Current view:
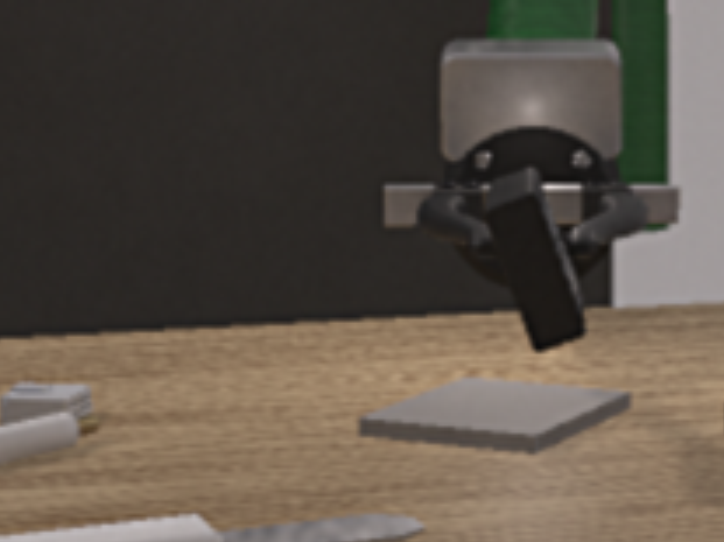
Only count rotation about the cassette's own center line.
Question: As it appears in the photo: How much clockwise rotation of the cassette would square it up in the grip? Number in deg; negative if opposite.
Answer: 19
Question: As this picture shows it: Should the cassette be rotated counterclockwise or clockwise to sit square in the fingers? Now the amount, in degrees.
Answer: 19° clockwise
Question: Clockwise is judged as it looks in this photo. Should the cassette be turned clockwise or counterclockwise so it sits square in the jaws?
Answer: Clockwise
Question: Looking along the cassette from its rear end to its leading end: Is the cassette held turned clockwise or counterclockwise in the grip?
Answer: Clockwise
